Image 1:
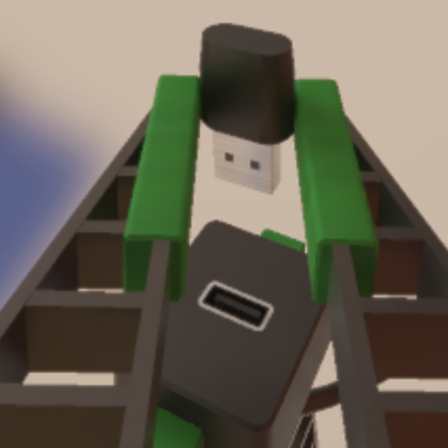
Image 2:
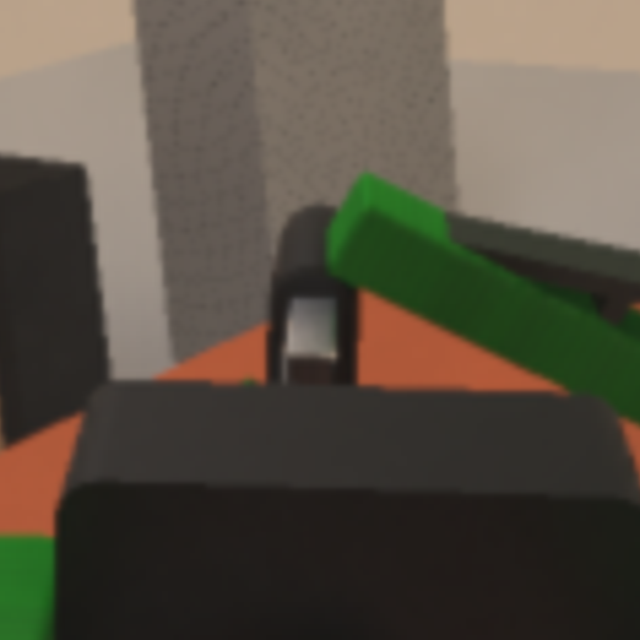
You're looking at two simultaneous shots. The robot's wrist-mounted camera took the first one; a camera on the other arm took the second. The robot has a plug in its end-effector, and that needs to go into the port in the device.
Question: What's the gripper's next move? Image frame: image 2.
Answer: Shift the plug 3 mm right. Then guide it straight in.
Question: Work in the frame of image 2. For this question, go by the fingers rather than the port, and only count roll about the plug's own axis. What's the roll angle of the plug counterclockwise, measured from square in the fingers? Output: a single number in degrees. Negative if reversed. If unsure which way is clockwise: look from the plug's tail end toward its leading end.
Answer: -26
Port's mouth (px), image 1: (235, 305)
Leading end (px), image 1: (247, 179)
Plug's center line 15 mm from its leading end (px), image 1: (246, 111)
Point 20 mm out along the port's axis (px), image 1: (239, 221)
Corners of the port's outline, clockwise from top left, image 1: (213, 284), (270, 308), (259, 328), (201, 302)
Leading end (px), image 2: (307, 413)
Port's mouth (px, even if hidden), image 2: (343, 575)
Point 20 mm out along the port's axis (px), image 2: (342, 451)
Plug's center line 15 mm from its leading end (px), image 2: (313, 339)
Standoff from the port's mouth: 27 mm
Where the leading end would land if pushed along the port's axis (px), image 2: (303, 574)
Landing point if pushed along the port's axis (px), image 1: (242, 294)
